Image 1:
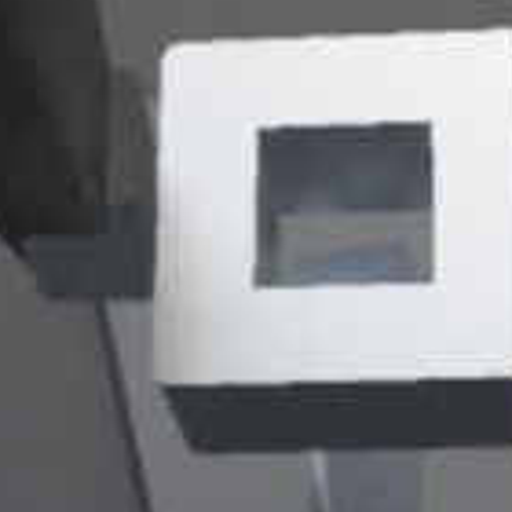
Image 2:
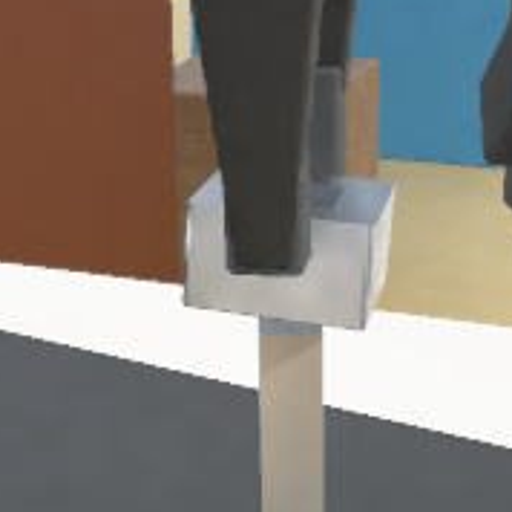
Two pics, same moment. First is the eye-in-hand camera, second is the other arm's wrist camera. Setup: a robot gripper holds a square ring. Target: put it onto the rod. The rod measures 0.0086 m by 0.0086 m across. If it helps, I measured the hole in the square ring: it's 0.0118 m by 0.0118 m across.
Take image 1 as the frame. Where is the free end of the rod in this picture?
[361, 303]

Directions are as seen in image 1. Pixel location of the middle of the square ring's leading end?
[362, 288]

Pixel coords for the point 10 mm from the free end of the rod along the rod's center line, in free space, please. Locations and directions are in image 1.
[359, 257]

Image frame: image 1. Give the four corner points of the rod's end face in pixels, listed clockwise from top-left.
[290, 262], [404, 236], [432, 345], [316, 371]

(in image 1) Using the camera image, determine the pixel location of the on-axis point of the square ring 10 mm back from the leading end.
[349, 229]

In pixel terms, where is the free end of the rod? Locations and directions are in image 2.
[289, 321]

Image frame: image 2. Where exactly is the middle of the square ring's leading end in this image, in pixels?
[287, 292]

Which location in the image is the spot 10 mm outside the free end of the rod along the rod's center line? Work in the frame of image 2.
[289, 253]

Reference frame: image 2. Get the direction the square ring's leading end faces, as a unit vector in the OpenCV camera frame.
[-0.07, 0.96, 0.27]

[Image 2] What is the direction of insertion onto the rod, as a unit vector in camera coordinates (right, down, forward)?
[0.02, 0.95, 0.32]

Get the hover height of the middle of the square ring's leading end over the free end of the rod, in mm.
4 mm

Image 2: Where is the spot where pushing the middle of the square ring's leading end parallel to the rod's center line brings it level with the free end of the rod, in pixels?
[287, 321]

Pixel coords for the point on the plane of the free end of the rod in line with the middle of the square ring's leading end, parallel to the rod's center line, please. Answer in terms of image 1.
[362, 307]

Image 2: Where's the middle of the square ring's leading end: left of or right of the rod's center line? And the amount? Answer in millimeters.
0 mm

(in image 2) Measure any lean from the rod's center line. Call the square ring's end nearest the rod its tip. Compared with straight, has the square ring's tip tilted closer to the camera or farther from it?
Closer to the camera.

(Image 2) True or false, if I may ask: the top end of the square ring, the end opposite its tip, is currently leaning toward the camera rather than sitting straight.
False

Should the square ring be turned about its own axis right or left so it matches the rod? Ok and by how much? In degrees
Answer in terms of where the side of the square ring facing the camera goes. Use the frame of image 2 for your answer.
Right, 13 deg
